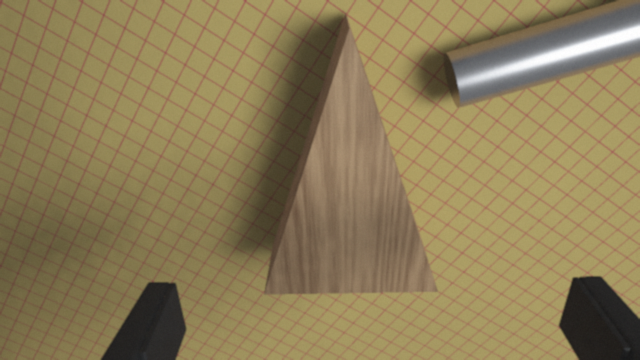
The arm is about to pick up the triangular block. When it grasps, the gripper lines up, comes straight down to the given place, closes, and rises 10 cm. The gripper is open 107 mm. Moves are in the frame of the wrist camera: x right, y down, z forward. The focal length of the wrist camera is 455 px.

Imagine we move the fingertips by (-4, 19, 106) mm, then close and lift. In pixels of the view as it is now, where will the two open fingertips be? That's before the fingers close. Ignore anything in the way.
(236, 287) and (445, 284)

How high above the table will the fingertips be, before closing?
9 mm

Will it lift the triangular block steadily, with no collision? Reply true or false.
false

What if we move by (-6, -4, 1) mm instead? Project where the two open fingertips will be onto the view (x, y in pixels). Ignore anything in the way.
(163, 289) and (542, 285)

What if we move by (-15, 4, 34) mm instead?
(168, 291) and (469, 287)

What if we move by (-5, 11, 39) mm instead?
(200, 306) and (492, 303)

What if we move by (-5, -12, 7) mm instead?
(173, 260) and (535, 254)

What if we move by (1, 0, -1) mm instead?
(182, 306) and (567, 302)
